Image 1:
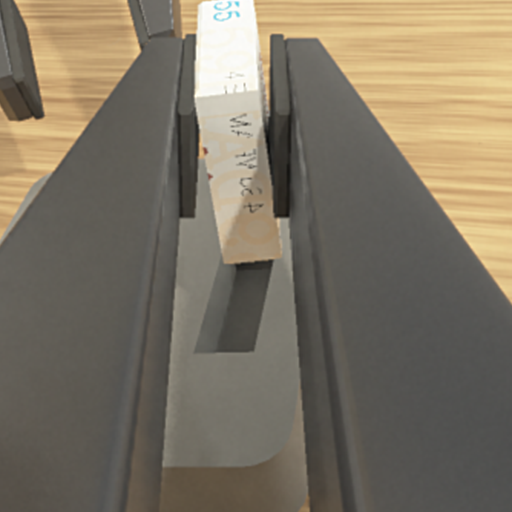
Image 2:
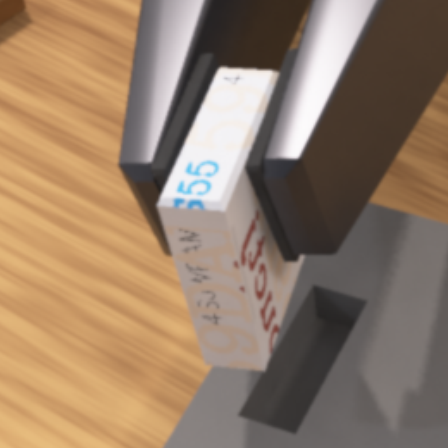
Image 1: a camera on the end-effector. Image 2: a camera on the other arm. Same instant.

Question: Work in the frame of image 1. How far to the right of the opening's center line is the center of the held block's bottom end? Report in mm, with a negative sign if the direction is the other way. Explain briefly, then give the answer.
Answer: Lower end at (251, 206), opening at (239, 288)
Gap along the axis ≈ 13.9 mm
Pushed straight in, it lands at (268, 275)
Its miss has a component of 31.3 px to the right
Scale that way ≈ 6.18 px/mm
Offset = 31.3 / 6.18 = 5.1 mm
Answer: 5.1
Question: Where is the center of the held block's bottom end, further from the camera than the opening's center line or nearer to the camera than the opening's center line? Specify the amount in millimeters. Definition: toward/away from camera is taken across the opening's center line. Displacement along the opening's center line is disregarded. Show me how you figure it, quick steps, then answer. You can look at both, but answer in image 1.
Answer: Image 1: lower end at (251, 206), opening at (239, 288)
Image 2: lower end at (261, 302), opening at (304, 356)
Let g be the gap along the axis, d the offset away from image 1's camera, and s the offset to the right in image 1
s ≈ 5.1 mm
In image 1 it looks 11.5 mm out along the axis: 0.77 g + 0.63 d - 0.01 s = 11.5
In image 2 it looks 8.5 mm out along the axis: 0.63 g - 0.76 d + 0.15 s = 8.5
Solving: g = 13.9 mm, d = 1.3 mm
Answer: 1.3 mm further
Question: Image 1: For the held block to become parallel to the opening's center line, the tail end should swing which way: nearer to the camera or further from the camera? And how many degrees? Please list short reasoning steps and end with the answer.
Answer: If it were straight, the held block would be seen about 55° from end-on
It's seen about 52° from end-on
Its tail end leans 55 - 52 = 3° nearer to the camera, so its lower end points further from the camera
Answer: 3 deg further
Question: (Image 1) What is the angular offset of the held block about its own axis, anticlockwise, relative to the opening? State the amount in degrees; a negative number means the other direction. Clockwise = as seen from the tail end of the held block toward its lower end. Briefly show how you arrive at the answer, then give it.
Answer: Across its lower end, its midline runs from (229, 208) to (273, 203)
Matched to the opening, that would run from (229, 206) to (273, 206)
So it's rolled about 11° anticlockwise
Answer: 11
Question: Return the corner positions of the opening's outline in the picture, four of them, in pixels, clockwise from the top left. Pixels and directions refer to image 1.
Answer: (227, 234), (279, 232), (254, 352), (193, 353)
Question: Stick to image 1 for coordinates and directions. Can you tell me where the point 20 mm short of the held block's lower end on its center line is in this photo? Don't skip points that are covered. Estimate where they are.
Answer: (234, 99)
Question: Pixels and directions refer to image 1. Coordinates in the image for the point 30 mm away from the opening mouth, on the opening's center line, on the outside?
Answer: (198, 132)
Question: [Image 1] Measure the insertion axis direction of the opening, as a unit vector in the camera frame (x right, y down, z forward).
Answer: [0.21, 0.89, 0.40]
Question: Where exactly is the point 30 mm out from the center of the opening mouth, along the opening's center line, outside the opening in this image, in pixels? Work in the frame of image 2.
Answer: (286, 216)
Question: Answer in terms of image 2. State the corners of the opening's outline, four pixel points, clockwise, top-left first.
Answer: (313, 284), (367, 300), (295, 434), (237, 415)
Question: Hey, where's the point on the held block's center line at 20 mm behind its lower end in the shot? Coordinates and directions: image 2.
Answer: (235, 195)
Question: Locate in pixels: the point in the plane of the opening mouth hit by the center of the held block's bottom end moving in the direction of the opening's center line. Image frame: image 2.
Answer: (270, 362)
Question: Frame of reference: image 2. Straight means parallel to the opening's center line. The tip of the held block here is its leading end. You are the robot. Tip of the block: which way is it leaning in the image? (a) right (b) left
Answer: a
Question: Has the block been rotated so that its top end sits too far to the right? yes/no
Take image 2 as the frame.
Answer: no
